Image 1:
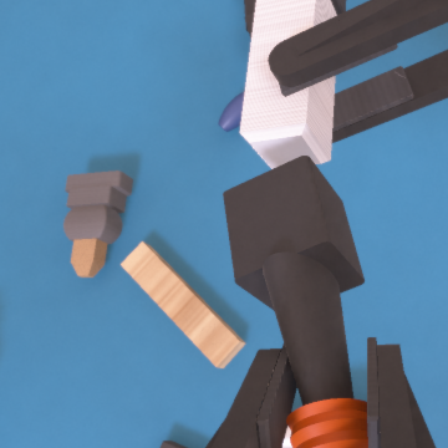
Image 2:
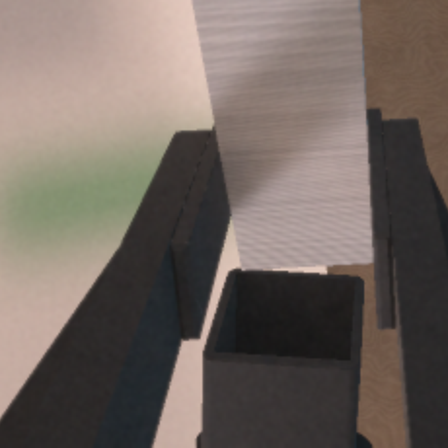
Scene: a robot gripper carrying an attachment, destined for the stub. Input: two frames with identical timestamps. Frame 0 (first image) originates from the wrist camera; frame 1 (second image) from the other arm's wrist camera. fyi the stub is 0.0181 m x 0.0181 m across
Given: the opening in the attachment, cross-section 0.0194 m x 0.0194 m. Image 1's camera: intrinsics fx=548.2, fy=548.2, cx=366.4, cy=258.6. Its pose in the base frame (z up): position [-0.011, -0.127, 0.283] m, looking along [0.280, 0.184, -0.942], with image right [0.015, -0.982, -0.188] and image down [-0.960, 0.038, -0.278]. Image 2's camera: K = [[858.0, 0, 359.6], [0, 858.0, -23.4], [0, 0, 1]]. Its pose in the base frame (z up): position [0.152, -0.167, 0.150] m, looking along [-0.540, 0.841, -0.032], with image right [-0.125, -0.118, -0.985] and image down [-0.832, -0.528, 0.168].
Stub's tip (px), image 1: [286, 153]
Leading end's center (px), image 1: [285, 198]
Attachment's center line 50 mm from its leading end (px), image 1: [327, 392]
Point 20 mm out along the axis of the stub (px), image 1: [280, 222]
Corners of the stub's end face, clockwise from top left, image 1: [249, 142], [301, 135], [321, 163], [273, 169]
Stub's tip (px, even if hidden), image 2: [310, 225]
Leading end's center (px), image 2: [289, 313]
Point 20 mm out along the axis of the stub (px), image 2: [321, 312]
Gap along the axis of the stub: 15.7 mm
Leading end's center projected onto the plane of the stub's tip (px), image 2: [279, 243]
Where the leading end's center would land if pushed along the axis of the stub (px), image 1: [290, 142]
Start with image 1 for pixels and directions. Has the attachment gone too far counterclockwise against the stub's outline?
Yes
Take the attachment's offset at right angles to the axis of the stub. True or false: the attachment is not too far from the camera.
True
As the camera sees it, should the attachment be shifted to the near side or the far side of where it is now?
the far side
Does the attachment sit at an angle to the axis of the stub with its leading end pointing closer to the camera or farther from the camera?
Farther
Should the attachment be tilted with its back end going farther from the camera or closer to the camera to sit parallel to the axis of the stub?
Farther
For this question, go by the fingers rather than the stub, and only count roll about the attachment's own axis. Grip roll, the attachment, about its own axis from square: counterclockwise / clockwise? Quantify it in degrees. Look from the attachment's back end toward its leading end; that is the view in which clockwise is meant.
Counterclockwise, 19°
